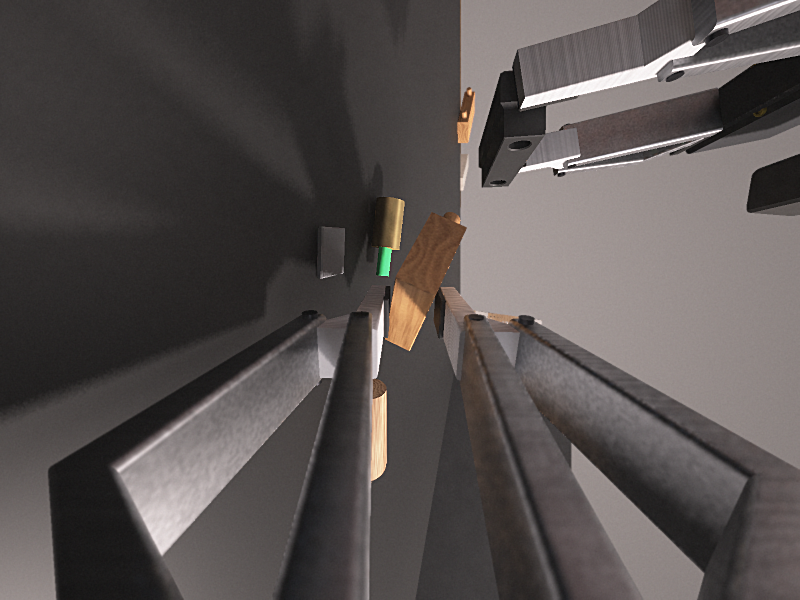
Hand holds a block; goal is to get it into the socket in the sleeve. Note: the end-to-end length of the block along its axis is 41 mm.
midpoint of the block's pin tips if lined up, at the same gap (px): (506, 248)
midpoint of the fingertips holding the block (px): (412, 303)
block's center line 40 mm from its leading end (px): (404, 320)

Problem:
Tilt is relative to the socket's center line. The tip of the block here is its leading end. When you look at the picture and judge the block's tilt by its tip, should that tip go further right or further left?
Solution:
The tip should go further left.

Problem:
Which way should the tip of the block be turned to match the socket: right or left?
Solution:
Left

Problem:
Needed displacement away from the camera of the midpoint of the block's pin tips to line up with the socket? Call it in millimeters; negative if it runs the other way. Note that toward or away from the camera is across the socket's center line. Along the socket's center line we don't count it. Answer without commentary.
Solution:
+6.9

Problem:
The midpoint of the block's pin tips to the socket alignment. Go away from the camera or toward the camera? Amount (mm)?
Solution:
away, 6.9 mm
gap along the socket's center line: 37.4 mm
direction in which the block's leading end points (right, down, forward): [0.41, -0.80, 0.44]

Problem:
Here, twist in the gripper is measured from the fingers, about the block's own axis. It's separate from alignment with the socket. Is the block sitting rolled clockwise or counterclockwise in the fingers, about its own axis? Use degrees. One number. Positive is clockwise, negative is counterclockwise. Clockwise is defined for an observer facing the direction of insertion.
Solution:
+6

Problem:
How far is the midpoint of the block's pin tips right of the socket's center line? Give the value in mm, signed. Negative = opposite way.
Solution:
-30.6
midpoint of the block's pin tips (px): (440, 250)
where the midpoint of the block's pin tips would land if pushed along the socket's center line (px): (439, 168)
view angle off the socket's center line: 71°
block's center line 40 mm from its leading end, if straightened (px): (441, 334)

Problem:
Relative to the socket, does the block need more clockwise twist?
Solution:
No.

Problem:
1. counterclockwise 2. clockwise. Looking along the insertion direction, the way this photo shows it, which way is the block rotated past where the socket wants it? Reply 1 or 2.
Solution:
2

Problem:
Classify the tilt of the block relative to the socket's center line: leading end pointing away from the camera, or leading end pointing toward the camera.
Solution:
away

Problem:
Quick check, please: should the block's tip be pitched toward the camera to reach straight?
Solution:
Yes
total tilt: 40°
